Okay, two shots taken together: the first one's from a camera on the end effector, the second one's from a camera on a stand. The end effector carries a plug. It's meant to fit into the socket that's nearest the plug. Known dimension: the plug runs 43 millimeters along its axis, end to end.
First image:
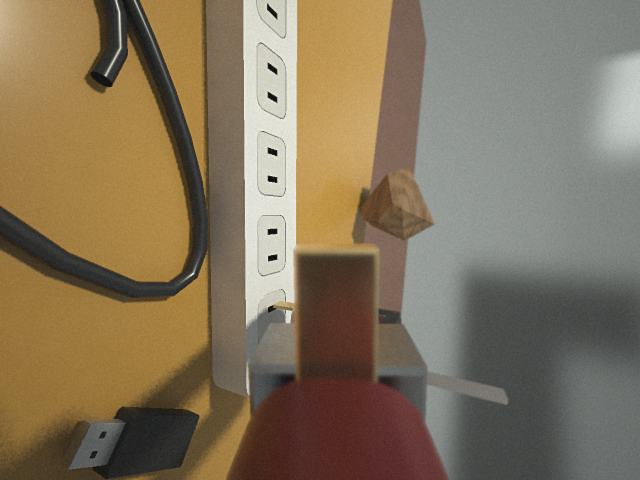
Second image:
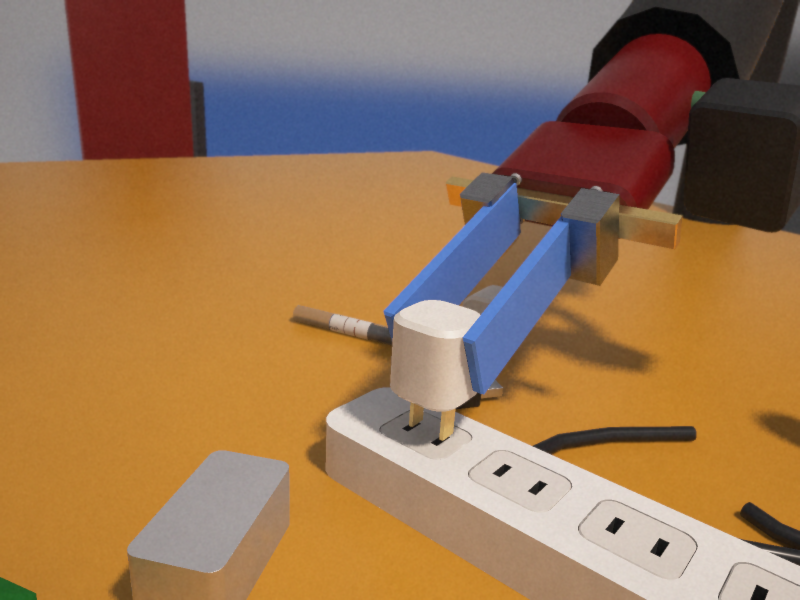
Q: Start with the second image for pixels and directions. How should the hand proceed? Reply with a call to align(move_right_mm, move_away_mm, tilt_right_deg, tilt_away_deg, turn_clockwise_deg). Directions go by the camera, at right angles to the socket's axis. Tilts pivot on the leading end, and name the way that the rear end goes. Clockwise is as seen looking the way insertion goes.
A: align(-1.7, 1.6, 0, 1, 3)
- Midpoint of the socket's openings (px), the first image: (272, 320)
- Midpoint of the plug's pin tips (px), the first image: (276, 316)
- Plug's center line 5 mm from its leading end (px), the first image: (285, 318)
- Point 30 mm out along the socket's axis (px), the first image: (327, 332)
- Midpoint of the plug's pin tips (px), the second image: (430, 430)
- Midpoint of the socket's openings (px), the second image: (425, 432)
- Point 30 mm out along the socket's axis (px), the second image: (432, 354)
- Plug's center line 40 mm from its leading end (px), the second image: (439, 323)
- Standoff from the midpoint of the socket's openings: 2 mm
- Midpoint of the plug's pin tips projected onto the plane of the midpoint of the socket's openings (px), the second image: (430, 435)
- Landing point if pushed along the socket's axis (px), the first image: (273, 316)
